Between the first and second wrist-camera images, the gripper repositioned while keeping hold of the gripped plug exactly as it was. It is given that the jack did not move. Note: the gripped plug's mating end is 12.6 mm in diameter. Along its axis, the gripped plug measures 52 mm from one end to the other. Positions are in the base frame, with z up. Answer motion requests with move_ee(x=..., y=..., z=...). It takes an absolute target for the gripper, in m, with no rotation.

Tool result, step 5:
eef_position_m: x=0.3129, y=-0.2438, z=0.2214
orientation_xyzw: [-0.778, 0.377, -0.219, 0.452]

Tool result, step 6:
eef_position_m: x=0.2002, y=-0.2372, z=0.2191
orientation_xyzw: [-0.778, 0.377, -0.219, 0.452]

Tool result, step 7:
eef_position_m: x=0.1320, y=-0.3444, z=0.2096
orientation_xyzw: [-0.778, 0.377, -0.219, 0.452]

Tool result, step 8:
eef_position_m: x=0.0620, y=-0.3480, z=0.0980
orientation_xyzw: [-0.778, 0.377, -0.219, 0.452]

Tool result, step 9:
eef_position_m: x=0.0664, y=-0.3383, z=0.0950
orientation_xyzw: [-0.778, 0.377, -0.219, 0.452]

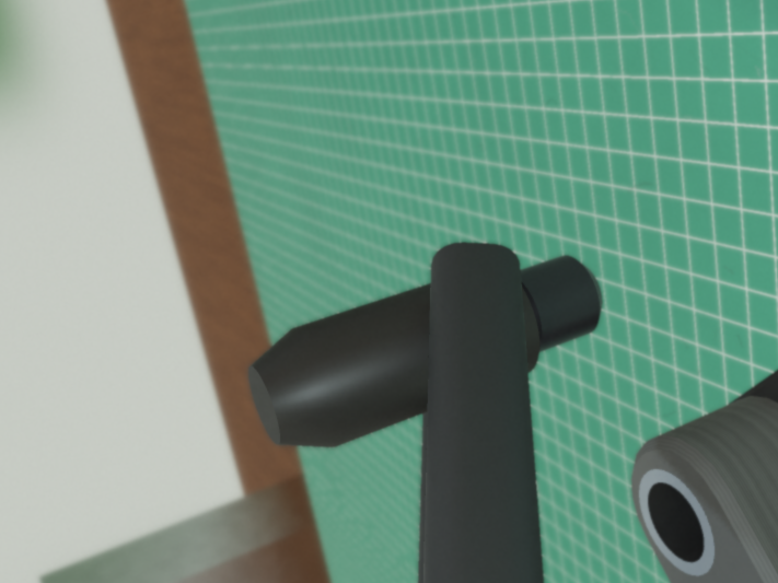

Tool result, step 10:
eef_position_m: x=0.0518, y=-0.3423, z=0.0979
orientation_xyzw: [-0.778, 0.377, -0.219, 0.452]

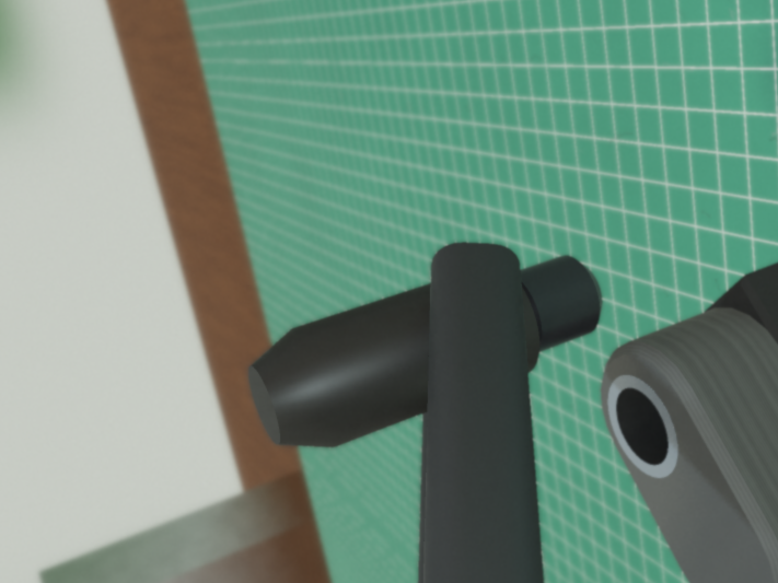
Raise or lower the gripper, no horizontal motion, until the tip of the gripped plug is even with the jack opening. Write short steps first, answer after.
Now at x=0.0518, y=-0.3423, z=0.0979
Move by x=0.0000, y=0.0000, z=-0.0030
x: 0.0518 + 0.0000 = 0.0518
y: -0.3423 + 0.0000 = -0.3423
z: 0.0979 - 0.0030 = 0.0949
So: move_ee(x=0.0518, y=-0.3423, z=0.0949)
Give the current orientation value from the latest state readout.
[-0.778, 0.377, -0.219, 0.452]
